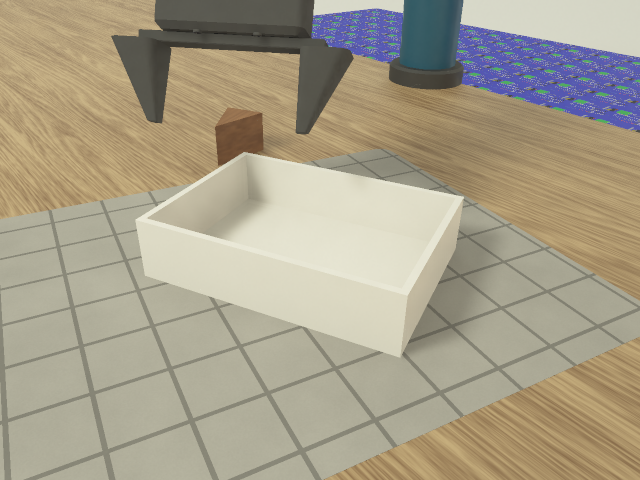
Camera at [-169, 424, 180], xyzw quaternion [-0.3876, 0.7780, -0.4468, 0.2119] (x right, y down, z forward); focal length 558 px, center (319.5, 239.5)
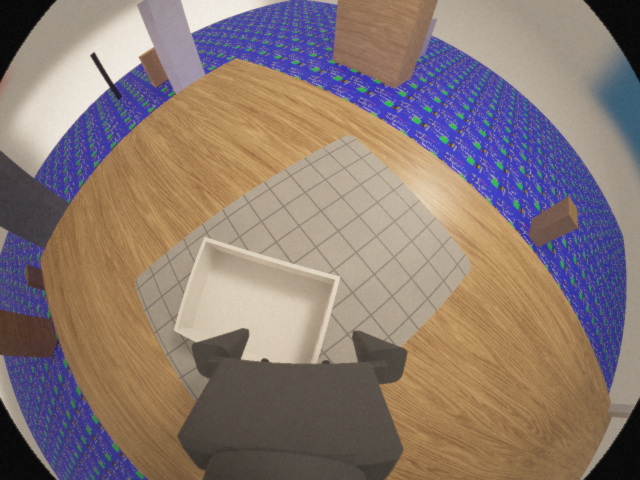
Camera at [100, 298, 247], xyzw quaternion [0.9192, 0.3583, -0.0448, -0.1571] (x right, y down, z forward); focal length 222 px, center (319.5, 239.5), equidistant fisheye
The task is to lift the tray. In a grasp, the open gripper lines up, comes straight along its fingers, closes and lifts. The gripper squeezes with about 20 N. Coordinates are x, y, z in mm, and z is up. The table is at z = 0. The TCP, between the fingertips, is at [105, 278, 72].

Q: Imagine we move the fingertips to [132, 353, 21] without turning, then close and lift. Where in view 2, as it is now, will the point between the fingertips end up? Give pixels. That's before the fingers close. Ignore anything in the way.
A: [371, 293]

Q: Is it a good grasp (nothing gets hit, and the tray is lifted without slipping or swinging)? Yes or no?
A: No
